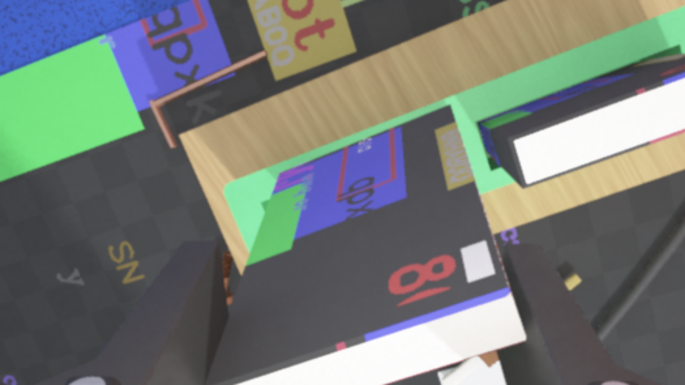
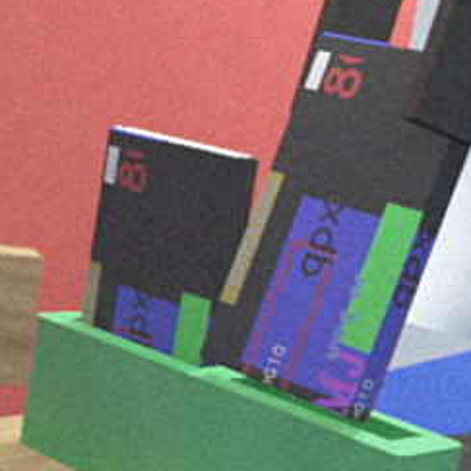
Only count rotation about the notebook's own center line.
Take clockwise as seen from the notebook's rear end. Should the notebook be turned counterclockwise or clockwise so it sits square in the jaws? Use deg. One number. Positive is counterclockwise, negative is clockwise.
-23
